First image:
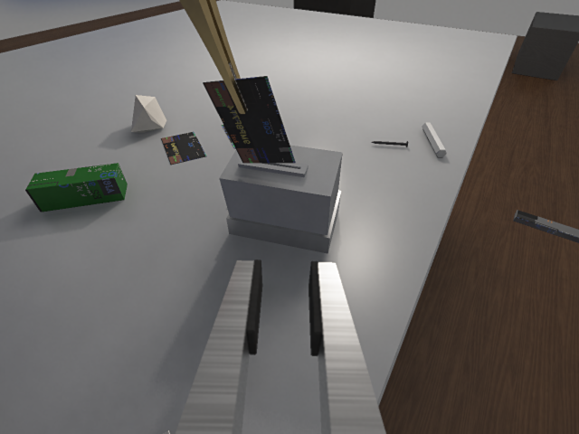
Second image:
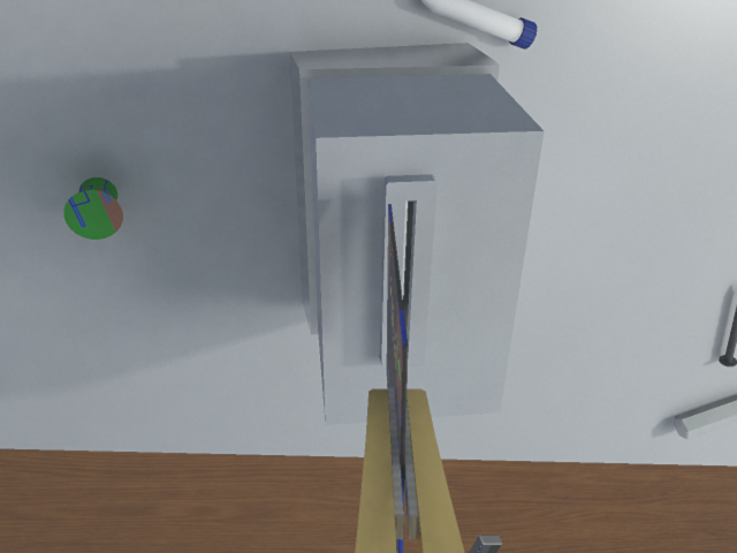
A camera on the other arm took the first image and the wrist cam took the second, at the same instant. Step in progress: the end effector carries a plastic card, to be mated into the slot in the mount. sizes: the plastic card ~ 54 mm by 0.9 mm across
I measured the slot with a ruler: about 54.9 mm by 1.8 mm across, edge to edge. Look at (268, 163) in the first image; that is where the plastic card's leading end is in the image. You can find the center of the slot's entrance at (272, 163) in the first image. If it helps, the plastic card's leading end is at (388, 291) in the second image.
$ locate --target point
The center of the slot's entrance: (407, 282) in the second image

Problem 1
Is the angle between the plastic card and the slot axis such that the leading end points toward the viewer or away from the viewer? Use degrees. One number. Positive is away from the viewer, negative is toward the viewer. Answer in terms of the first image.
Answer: +2
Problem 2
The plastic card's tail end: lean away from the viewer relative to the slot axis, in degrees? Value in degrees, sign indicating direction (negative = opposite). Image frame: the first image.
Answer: -2
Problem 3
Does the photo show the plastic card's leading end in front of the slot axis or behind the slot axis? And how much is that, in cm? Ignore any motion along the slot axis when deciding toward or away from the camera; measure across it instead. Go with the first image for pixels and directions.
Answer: 0.57 cm in front
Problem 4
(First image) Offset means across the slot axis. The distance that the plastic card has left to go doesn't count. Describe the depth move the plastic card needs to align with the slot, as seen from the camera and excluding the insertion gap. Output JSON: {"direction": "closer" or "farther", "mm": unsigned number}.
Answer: {"direction": "farther", "mm": 5.7}
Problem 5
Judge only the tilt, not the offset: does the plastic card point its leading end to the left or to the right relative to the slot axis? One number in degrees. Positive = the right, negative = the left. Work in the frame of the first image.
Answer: +13
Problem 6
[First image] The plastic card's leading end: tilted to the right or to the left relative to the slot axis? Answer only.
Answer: right
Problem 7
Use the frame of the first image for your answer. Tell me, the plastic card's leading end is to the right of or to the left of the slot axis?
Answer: left
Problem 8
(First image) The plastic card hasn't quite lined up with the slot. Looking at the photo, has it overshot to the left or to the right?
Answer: It has overshot to the left.
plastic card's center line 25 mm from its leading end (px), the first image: (260, 142)
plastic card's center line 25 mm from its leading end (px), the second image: (391, 329)
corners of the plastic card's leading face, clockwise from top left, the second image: (388, 208), (391, 208), (389, 367), (386, 367)
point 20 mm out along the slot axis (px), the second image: (418, 321)
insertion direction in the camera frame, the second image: [-0.11, -0.53, 0.84]
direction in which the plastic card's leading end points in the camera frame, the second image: [0.00, -0.36, 0.93]
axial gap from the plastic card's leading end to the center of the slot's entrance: 0.63 cm
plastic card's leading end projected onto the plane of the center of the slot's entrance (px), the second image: (385, 280)
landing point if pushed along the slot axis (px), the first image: (269, 168)
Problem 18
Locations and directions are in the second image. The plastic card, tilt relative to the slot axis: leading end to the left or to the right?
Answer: right
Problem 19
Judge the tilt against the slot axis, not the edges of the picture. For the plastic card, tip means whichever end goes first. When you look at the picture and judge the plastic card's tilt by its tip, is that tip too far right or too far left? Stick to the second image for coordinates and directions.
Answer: The tip is too far right.
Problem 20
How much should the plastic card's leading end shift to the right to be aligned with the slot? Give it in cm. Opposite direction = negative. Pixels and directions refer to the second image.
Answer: +0.61
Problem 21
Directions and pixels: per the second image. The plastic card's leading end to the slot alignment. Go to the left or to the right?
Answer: right
